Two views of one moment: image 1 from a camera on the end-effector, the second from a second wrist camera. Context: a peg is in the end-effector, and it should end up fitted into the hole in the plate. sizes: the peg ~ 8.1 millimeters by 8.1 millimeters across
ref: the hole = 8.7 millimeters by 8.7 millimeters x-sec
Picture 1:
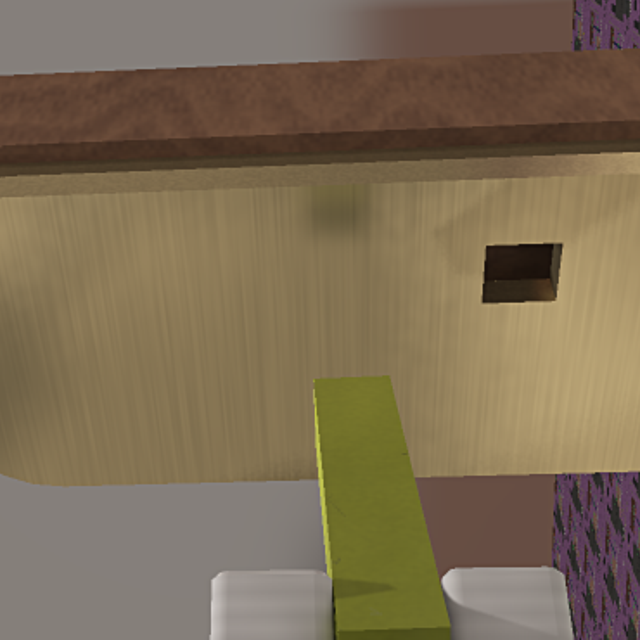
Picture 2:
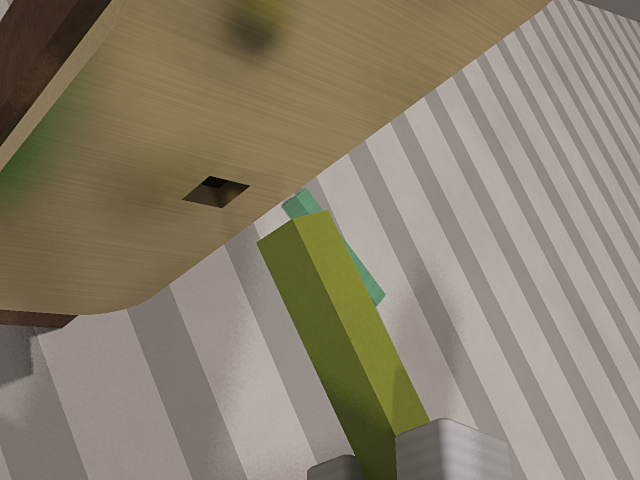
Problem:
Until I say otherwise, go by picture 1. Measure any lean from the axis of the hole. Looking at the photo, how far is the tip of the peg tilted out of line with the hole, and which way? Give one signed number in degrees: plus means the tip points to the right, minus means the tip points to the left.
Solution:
-4°
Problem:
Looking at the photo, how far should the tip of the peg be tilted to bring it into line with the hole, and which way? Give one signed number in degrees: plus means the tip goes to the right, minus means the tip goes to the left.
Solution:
4°
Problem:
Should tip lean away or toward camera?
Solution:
toward
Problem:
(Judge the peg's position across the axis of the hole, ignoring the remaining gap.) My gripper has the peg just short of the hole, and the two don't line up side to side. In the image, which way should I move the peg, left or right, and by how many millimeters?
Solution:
Right, 20.9 mm
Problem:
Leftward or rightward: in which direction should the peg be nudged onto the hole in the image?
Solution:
Rightward
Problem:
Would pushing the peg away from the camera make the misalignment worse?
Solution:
Yes
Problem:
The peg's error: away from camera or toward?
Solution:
Away from the camera.
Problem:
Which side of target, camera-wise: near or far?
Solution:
Far.
